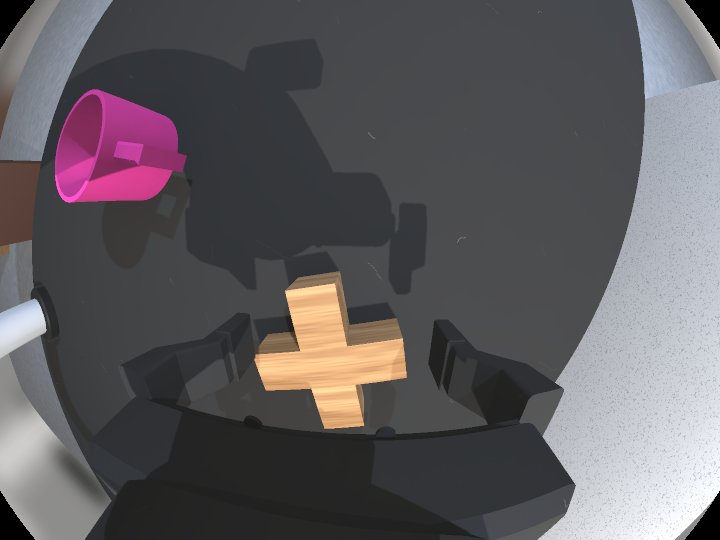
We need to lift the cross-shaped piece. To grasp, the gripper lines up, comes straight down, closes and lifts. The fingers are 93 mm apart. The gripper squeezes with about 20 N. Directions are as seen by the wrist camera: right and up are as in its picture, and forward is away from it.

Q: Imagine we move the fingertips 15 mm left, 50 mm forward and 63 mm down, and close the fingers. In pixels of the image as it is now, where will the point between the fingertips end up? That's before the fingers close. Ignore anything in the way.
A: [325, 402]

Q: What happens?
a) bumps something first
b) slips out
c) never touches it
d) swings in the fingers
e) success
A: e

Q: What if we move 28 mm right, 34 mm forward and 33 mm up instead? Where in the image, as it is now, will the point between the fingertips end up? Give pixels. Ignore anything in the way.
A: [388, 275]

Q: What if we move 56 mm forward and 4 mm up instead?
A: [345, 315]

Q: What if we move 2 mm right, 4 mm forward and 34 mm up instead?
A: [343, 275]

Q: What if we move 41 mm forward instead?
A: [344, 325]

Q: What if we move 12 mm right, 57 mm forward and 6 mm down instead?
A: [363, 329]

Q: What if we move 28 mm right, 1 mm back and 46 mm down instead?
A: [392, 420]

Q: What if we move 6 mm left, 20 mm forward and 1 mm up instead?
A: [332, 331]

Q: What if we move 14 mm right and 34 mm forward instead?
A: [365, 328]
